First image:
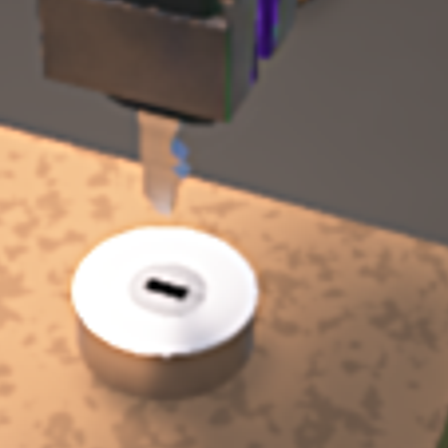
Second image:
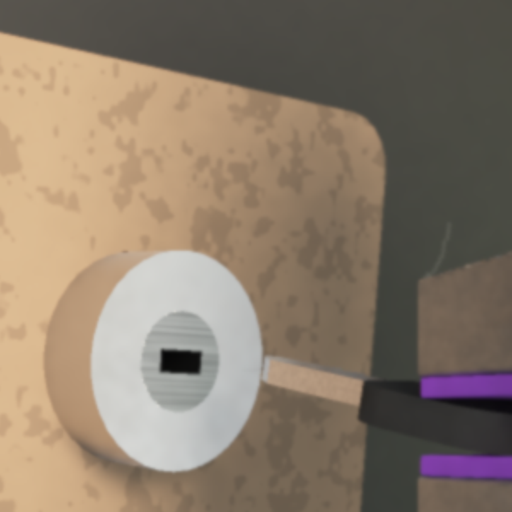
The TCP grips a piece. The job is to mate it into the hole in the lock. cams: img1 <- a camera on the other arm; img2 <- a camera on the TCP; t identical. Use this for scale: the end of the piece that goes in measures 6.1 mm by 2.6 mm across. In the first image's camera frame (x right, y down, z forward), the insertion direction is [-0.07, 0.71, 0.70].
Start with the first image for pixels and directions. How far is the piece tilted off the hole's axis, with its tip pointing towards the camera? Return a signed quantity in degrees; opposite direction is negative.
-6
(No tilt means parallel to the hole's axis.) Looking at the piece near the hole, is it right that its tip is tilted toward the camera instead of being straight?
No
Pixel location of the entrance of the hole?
(166, 289)
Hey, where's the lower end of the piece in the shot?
(167, 208)
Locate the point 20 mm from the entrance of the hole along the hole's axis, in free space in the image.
(168, 182)
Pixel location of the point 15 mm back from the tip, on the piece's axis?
(165, 129)
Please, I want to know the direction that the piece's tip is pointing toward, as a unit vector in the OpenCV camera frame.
[-0.04, 0.63, 0.78]
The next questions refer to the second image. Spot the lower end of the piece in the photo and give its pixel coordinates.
(269, 367)
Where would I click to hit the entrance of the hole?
(180, 361)
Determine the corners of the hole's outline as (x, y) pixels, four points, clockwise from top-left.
(160, 348), (201, 350), (200, 374), (159, 372)
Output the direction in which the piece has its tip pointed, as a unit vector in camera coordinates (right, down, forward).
[-0.59, -0.20, 0.78]
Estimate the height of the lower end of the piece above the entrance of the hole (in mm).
15.3 mm
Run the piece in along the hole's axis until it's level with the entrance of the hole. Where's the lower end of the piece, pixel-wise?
(180, 361)
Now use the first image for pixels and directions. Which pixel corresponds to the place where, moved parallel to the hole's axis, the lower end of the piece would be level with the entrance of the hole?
(166, 288)
